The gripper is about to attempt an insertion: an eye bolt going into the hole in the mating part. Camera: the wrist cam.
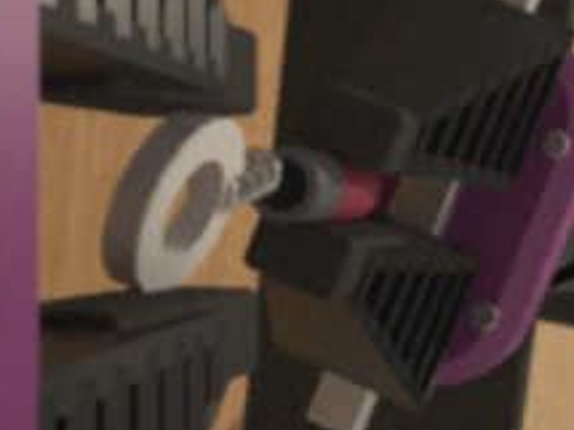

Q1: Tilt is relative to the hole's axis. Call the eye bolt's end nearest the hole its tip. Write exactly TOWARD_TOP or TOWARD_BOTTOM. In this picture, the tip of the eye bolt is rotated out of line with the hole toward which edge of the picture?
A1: TOWARD_TOP
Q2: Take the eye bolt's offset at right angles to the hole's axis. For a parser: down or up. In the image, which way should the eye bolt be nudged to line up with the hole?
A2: down
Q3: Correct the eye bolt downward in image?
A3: Yes
